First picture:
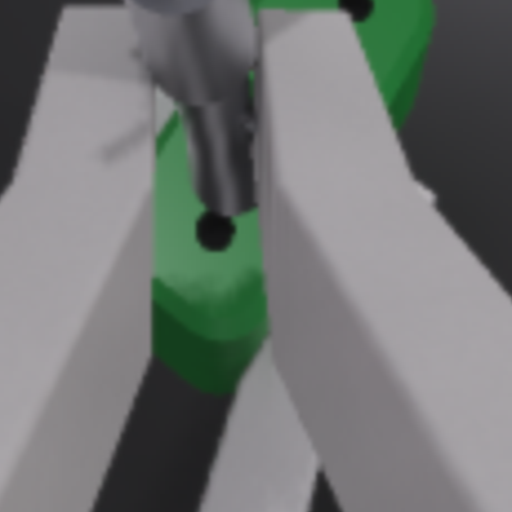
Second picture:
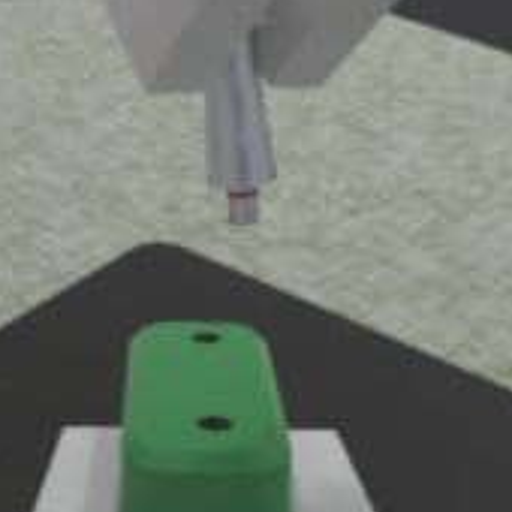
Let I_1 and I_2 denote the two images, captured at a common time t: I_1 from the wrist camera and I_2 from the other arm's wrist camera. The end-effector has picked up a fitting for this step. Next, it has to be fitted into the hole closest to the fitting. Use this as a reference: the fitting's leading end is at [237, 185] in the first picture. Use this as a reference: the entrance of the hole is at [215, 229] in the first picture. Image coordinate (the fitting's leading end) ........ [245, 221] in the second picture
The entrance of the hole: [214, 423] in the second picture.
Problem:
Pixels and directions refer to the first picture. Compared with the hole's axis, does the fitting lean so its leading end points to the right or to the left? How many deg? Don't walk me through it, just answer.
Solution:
Right, 7 degrees
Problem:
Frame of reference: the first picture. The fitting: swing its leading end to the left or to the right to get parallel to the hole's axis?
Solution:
Left
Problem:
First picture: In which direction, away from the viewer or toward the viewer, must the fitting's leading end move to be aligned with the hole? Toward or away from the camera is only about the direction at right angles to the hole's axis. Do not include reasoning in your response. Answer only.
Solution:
Away
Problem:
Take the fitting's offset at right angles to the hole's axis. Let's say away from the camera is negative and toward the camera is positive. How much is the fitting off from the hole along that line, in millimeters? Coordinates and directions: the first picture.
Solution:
+3 mm
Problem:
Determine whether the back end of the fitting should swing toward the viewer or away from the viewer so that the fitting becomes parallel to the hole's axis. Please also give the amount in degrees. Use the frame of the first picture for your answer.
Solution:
Toward, 1 degree
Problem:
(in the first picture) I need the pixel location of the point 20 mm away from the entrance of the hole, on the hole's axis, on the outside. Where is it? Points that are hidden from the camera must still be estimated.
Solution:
[216, 169]
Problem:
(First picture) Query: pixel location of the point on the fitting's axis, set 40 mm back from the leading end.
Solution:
[191, 13]
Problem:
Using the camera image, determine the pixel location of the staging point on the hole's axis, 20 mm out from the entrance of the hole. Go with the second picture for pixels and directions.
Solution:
[217, 256]
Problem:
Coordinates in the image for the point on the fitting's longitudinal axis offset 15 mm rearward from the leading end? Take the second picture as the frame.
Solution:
[233, 97]
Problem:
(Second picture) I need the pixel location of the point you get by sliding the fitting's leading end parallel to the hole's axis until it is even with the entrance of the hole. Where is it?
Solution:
[242, 428]
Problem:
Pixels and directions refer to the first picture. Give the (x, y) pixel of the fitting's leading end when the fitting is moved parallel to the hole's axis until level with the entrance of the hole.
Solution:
[233, 259]
